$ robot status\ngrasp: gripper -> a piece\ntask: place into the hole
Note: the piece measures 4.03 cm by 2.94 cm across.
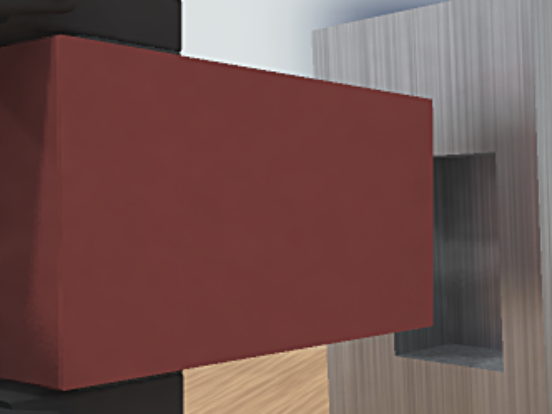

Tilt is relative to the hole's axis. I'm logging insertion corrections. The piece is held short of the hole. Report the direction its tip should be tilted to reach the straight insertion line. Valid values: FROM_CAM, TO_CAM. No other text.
TO_CAM
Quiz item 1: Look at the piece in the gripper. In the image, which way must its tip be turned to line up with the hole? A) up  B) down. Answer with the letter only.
A
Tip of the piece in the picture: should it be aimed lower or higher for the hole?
higher
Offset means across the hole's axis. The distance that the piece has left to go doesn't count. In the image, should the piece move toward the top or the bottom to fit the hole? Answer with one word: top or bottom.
bottom
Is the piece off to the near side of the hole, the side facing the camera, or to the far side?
far
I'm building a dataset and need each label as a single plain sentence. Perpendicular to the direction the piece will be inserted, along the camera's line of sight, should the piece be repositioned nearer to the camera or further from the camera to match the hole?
It should be repositioned nearer to the camera.
